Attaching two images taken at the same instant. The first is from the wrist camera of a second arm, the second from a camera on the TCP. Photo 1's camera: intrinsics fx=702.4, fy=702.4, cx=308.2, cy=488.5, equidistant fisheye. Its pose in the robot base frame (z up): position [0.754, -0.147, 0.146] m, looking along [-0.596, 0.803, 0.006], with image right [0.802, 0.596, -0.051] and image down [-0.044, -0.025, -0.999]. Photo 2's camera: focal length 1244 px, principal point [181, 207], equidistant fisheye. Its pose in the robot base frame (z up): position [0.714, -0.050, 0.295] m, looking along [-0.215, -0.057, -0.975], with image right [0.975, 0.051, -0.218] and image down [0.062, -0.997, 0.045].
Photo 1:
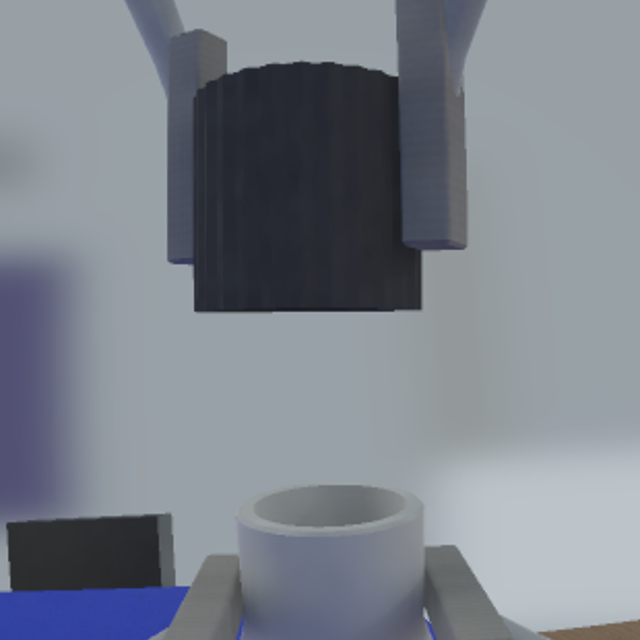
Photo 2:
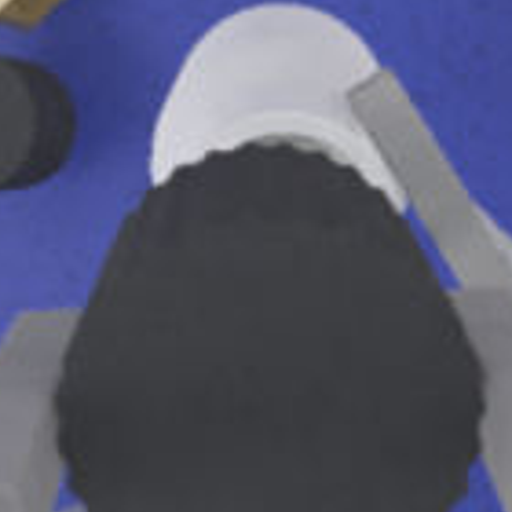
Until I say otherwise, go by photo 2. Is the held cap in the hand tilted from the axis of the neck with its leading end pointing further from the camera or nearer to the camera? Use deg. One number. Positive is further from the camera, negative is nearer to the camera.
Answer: 2
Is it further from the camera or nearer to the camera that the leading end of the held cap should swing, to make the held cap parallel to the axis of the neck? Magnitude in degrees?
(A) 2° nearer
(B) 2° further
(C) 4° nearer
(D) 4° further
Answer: A
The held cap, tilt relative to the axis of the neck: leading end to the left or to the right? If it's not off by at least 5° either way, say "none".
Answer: none
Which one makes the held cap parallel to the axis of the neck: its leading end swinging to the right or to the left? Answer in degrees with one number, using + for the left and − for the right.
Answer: -1
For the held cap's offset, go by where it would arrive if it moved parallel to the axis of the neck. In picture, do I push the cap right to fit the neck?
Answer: Yes
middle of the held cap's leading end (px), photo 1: [308, 309]
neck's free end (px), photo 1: [329, 503]
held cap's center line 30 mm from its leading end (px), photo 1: [306, 111]
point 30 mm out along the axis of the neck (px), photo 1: [320, 301]
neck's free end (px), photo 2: [284, 226]
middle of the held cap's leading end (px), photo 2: [264, 304]
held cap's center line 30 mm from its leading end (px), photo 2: [270, 418]
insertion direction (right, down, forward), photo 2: [0.07, -0.25, 0.96]
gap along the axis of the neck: 28.9 mm
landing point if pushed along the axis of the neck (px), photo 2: [266, 226]
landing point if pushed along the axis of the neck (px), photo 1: [317, 502]
